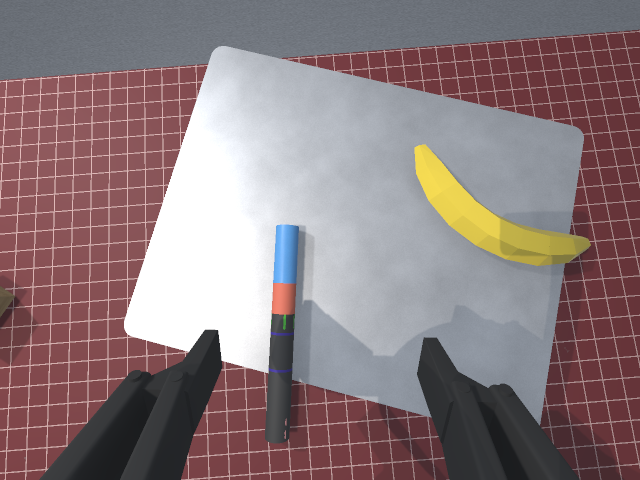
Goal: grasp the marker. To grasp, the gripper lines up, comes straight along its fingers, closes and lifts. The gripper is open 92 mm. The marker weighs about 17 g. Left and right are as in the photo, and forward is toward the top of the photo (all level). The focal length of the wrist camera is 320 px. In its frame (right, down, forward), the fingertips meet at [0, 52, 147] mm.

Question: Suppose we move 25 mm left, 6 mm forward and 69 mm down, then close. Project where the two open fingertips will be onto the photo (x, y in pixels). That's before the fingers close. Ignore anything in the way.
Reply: [216, 319] and [352, 324]

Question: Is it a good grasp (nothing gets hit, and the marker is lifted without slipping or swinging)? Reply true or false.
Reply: true

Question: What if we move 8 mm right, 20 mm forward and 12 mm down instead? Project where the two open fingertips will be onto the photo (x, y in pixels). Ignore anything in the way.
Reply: [245, 304] and [427, 310]

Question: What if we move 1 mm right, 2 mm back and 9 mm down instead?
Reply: [228, 350] and [416, 357]

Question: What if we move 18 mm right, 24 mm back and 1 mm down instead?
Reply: [259, 403] and [462, 410]

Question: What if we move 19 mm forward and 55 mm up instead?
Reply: [164, 323] and [474, 334]
